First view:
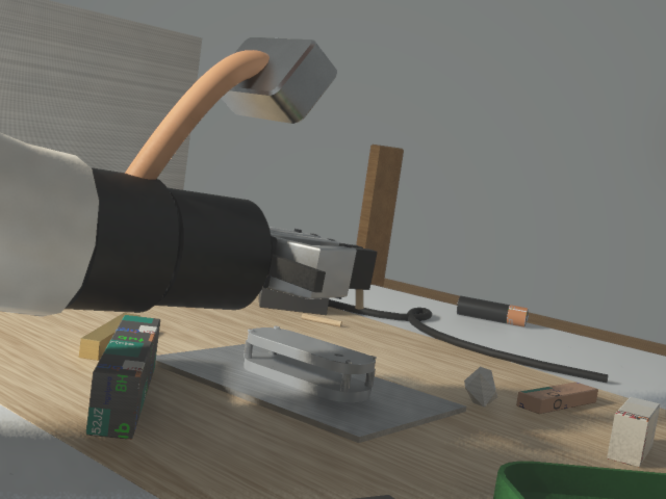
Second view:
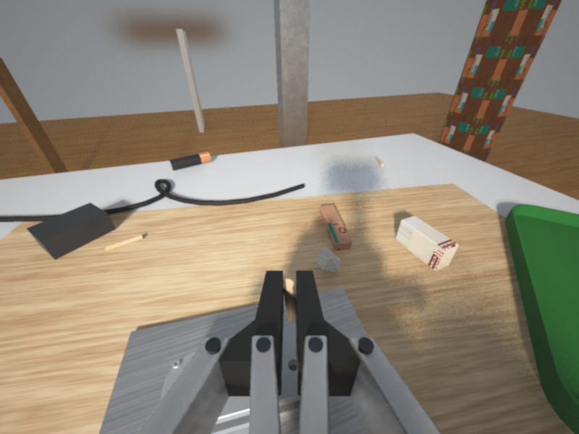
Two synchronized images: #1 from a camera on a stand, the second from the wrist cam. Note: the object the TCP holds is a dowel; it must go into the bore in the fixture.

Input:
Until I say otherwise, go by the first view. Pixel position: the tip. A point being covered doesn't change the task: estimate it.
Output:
(359, 308)

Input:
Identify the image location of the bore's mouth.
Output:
(338, 355)

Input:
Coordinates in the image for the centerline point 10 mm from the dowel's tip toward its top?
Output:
(359, 291)

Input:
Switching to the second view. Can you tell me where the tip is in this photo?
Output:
(292, 316)

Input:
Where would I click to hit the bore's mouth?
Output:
(293, 365)

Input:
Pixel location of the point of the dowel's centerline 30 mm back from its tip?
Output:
(288, 288)

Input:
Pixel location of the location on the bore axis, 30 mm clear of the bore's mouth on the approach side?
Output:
(293, 335)

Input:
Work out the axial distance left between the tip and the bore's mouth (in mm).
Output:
28 mm

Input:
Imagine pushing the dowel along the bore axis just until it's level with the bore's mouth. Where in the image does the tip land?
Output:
(293, 344)

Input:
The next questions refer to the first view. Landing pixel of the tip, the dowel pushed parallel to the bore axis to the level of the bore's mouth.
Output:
(352, 354)

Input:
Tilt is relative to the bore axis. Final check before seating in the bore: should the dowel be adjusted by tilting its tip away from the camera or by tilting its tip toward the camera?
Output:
It should be adjusted by tilting its tip 5° toward the camera.

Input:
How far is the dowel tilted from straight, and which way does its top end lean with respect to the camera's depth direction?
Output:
5 degrees, top end toward the camera

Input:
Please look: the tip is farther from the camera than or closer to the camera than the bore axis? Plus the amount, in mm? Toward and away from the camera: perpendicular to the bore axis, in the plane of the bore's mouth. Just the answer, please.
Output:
farther, 7 mm

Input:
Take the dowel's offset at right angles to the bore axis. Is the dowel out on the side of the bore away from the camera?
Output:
Yes

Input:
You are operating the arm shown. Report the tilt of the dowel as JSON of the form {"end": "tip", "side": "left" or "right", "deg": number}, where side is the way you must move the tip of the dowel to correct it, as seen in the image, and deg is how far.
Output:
{"end": "tip", "side": "left", "deg": 10}

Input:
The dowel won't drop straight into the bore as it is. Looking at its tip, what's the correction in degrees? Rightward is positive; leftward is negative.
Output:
-10°

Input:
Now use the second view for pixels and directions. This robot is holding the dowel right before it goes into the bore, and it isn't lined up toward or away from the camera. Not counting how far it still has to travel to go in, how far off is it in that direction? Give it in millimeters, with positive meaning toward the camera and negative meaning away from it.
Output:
-11 mm

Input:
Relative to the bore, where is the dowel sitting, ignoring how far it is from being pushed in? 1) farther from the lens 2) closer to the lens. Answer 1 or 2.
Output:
1

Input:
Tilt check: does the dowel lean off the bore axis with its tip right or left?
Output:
right

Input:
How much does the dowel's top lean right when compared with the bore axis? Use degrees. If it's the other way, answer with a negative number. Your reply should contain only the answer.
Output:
-3
